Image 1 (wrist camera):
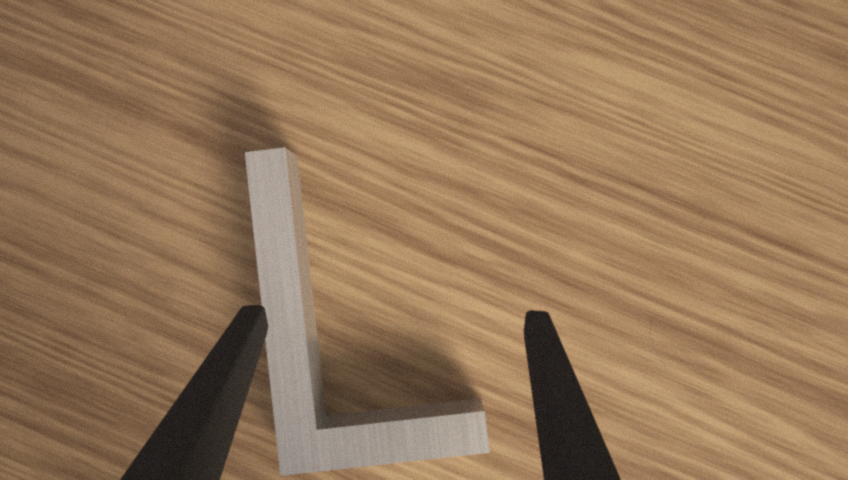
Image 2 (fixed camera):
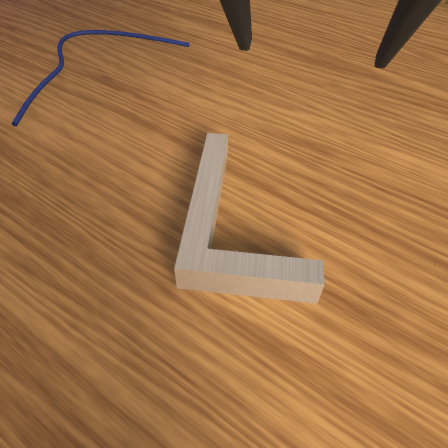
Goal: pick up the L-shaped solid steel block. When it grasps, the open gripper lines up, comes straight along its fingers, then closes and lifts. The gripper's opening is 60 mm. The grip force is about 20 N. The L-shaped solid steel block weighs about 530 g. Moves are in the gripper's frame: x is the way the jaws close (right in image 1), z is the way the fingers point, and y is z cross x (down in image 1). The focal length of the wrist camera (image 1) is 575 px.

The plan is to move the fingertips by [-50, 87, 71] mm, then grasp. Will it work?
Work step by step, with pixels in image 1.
Open fingertips: [223, 360] and [364, 363]
Their height above the table: 10 mm
Way in: clear.
The fingers overlap it by 16 mm from their tips.
Width at the pads: 18 mm
Once gripped, the pads press on it about 5° from head-on.
Weight: about 530 g
Center of mass: [328, 350]
The pads can hold that.
Answer: Yes.
